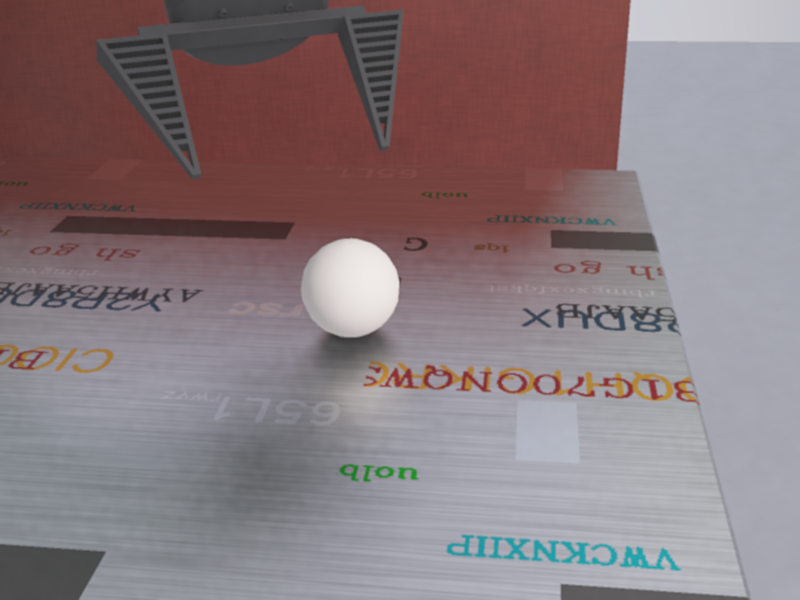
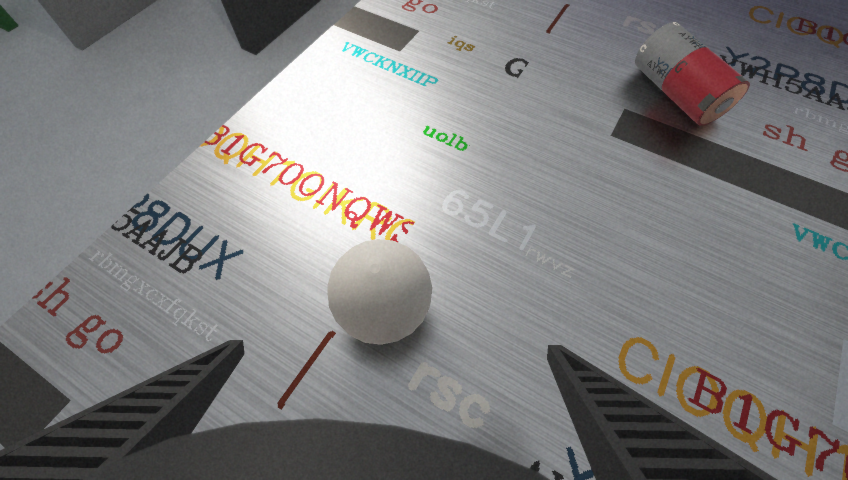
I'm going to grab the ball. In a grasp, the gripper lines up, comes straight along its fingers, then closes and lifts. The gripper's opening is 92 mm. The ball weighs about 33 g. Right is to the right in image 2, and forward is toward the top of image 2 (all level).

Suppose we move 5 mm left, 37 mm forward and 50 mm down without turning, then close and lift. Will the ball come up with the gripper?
Yes
